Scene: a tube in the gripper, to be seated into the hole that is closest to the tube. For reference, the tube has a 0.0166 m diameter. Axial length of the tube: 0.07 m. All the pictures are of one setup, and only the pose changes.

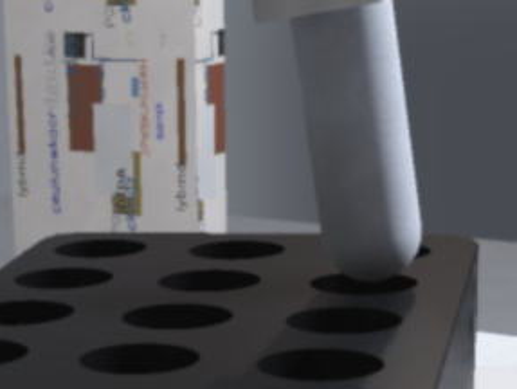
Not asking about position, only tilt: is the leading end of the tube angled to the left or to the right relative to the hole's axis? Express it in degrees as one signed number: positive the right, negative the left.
8
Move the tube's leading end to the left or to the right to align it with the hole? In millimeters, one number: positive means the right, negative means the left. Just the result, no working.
-2.3
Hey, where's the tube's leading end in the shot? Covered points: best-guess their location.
[377, 278]
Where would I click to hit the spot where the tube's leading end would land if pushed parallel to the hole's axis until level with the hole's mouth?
[377, 281]

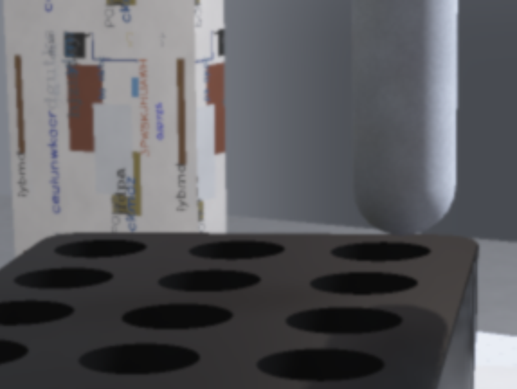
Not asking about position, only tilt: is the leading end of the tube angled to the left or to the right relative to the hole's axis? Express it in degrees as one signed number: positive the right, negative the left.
1
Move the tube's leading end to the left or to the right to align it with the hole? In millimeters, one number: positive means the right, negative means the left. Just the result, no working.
-6.5
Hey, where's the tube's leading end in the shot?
[403, 234]
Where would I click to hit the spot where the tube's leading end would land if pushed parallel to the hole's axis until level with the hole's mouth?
[402, 288]
